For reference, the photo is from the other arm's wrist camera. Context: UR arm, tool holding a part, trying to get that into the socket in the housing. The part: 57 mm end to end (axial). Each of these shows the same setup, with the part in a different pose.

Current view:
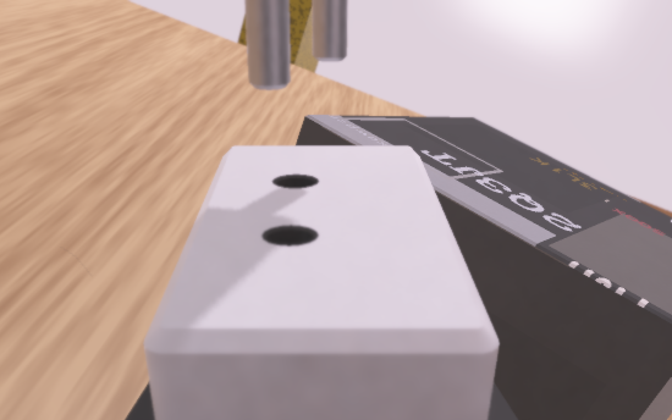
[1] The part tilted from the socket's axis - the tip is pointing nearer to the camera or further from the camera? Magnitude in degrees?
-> 0°
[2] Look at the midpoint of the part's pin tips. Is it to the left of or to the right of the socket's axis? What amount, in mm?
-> 1 mm right
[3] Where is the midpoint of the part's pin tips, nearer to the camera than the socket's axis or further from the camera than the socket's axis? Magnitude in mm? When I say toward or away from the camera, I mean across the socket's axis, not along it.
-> 6 mm further
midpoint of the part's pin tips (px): [302, 72]
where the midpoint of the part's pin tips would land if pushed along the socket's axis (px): [304, 190]
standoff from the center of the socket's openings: 14 mm

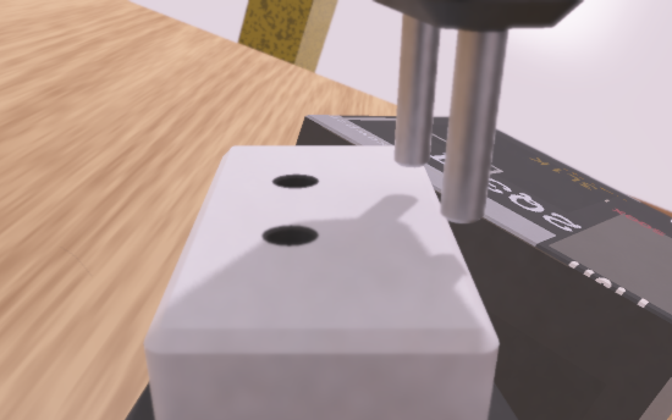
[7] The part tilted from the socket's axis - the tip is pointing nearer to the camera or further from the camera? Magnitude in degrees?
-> 0°
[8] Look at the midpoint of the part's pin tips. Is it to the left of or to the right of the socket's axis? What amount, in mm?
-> 16 mm right
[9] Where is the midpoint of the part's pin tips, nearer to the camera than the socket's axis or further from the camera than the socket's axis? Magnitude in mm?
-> 4 mm nearer
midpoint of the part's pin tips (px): [433, 187]
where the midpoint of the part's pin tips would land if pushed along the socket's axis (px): [431, 219]
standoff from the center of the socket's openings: 4 mm

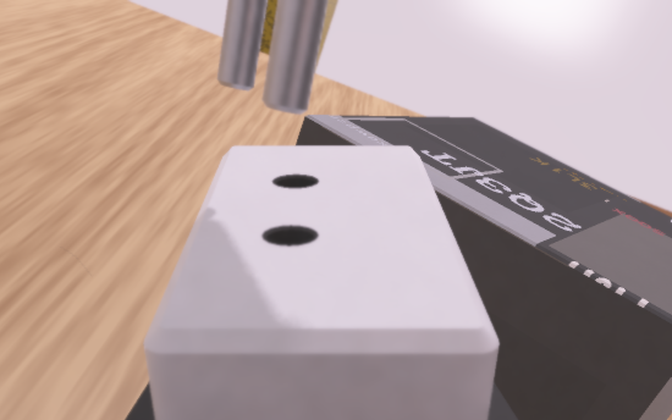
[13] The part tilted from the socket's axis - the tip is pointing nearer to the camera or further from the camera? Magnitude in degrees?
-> 8° nearer
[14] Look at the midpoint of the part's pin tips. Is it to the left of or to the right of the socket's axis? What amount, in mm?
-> 4 mm left
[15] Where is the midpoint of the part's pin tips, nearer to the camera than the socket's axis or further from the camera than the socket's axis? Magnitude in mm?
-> 3 mm nearer
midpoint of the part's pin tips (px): [256, 97]
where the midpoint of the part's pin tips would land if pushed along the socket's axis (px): [262, 215]
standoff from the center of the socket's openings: 13 mm

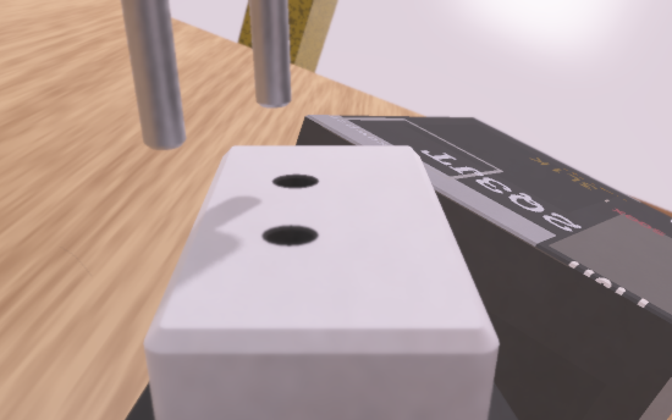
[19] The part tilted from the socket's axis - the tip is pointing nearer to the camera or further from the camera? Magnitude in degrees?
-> 2° further
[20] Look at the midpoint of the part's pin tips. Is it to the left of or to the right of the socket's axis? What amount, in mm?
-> 8 mm left
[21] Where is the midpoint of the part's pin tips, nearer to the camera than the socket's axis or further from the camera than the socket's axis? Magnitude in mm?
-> 1 mm further
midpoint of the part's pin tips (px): [224, 123]
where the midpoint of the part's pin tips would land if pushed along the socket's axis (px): [230, 204]
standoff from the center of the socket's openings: 9 mm

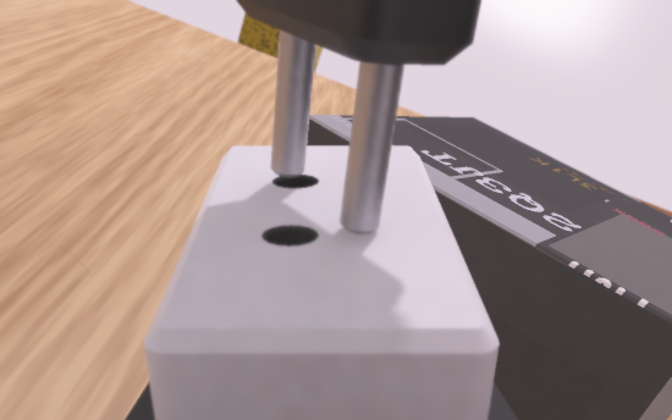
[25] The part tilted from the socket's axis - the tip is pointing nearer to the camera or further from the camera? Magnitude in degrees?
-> 0°
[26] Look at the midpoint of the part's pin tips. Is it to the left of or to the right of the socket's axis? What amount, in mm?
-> 3 mm right
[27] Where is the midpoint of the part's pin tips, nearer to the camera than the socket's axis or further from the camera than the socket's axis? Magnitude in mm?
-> 0 mm
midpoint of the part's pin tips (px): [319, 198]
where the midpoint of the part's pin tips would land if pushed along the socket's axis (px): [319, 204]
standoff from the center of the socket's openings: 1 mm

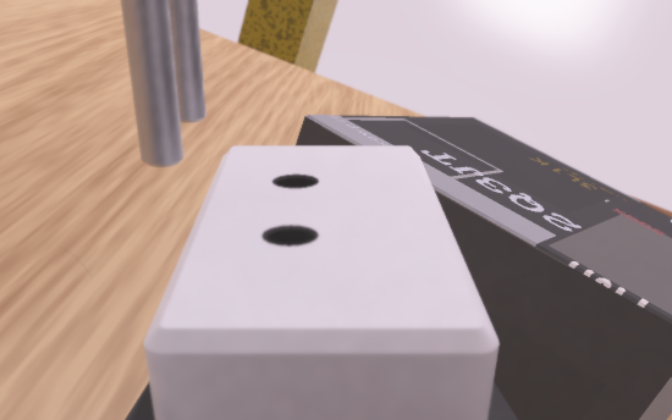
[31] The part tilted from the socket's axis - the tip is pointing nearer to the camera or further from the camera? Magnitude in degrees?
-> 0°
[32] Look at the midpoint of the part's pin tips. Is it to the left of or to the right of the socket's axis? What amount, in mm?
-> 13 mm left
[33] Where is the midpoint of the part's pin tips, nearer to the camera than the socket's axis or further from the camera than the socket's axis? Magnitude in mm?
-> 3 mm further
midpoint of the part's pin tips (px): [177, 138]
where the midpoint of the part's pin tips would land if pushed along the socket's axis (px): [184, 202]
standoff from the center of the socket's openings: 8 mm

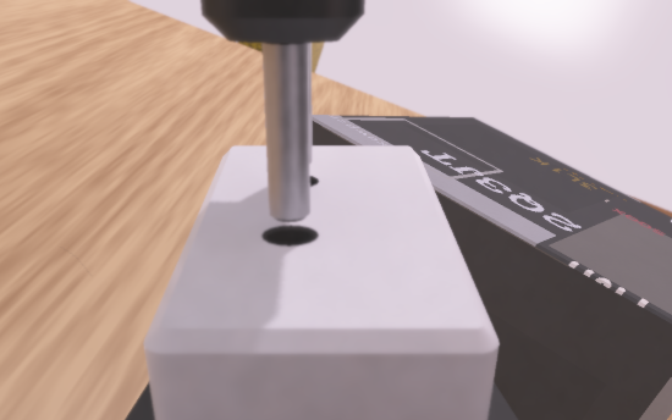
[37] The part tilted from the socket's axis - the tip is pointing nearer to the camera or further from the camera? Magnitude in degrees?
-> 0°
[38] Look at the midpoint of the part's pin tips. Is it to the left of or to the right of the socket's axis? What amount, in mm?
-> 0 mm
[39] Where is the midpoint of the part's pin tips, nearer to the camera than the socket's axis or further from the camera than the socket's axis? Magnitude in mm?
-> 0 mm
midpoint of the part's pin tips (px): [292, 188]
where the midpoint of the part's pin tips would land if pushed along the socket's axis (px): [293, 205]
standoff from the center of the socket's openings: 2 mm
